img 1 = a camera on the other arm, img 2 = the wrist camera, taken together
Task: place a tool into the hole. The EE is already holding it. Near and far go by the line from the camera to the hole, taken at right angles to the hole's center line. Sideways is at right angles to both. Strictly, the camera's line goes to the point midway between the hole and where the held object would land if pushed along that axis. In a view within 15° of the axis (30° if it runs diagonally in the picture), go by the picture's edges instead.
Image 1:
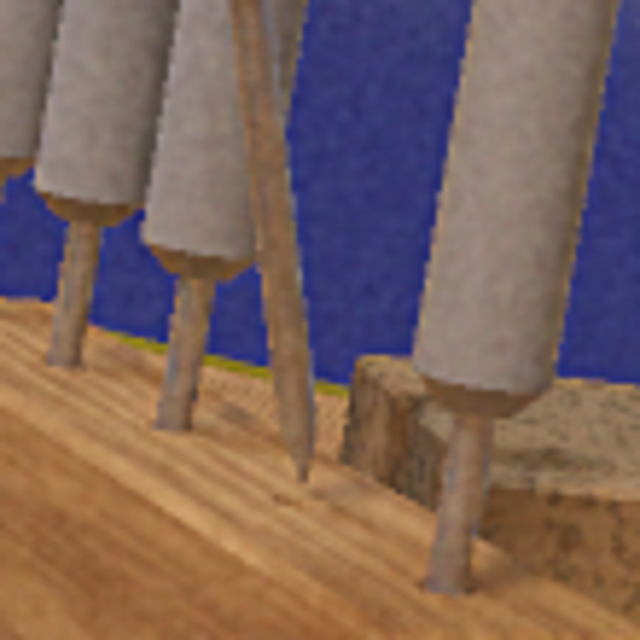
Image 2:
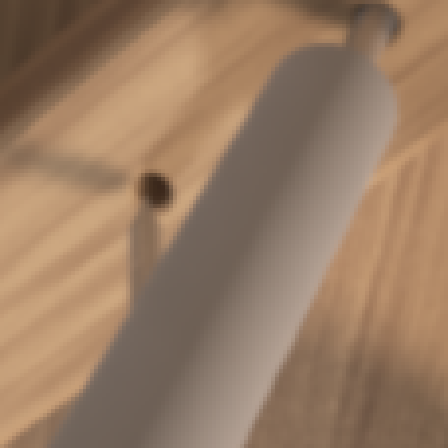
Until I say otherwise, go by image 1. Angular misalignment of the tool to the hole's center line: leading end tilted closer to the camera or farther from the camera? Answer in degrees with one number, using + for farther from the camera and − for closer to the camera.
13
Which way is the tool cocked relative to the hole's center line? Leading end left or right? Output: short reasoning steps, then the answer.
Leading end at (304, 482)
30 mm back along its center line: (253, 36)
If it were straight, that would be at (382, 23)
The difference has a component of 123.4 px left
At about 16.22 px/mm, that's 123.4 / 16.22 = 7.6 mm
Its tail end leans asin(7.6 / 30) = 15° that way, so its leading end points right
Final answer: right
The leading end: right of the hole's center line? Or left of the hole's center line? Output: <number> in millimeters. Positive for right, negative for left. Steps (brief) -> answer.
Leading end at (304, 482), hole at (298, 502)
Gap along the axis ≈ 1.3 mm
Pushed straight in, it lands at (301, 502)
Its miss has a component of 2.5 px right
Scale that way ≈ 15.8 px/mm
Offset = 2.5 / 15.8 = 0.2 mm
Final answer: 0.2
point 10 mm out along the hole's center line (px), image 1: (324, 349)
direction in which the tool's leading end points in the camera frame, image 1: [0.05, 0.95, 0.31]
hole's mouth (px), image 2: (150, 192)
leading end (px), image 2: (145, 198)
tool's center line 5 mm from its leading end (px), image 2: (145, 244)
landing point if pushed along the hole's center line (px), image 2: (151, 190)
